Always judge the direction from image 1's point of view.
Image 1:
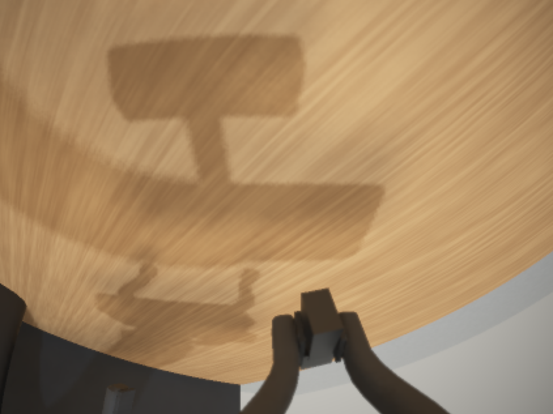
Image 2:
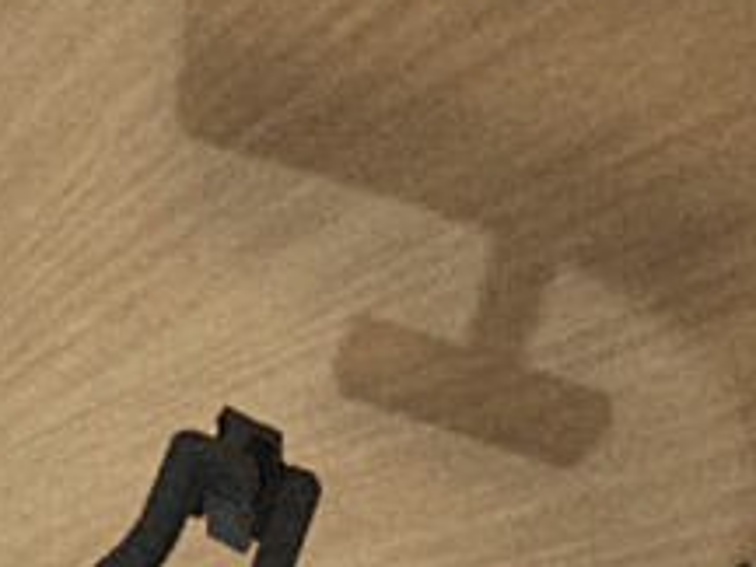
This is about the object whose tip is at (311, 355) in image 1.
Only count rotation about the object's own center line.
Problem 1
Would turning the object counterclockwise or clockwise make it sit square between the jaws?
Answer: clockwise
